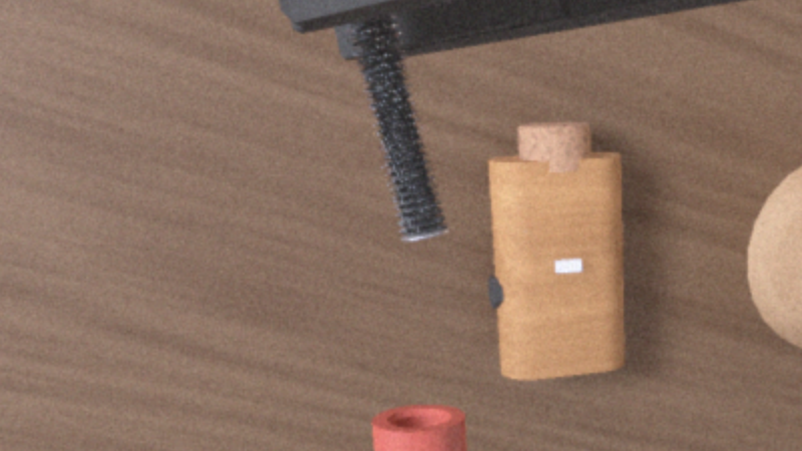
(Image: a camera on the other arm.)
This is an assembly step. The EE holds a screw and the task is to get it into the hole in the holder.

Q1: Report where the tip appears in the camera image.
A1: x=426, y=236
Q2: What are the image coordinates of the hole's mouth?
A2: x=418, y=417
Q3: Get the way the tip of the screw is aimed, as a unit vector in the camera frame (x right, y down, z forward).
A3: [0.20, 0.94, 0.29]
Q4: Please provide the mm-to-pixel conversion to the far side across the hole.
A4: 2.4
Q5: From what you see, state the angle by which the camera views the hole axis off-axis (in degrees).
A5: 73°
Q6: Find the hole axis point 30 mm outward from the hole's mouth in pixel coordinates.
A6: x=402, y=173
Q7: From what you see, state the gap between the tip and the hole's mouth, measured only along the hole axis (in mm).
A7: 22.6 mm
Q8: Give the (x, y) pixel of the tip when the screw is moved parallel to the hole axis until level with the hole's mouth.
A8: x=437, y=415
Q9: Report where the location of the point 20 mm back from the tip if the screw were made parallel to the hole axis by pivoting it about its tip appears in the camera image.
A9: x=415, y=60
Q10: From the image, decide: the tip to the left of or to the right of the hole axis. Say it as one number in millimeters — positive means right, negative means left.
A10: 2.3
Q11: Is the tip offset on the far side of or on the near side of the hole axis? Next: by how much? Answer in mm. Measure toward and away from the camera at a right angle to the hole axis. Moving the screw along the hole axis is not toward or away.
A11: Far side, 0.3 mm
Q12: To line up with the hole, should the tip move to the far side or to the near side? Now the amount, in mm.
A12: Near side, 0.3 mm
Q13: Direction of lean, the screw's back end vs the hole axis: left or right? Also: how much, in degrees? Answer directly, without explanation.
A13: Left, 11°
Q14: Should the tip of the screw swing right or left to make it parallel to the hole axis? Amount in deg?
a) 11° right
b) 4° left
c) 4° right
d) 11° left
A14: d
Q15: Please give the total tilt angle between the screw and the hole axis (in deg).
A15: 11°
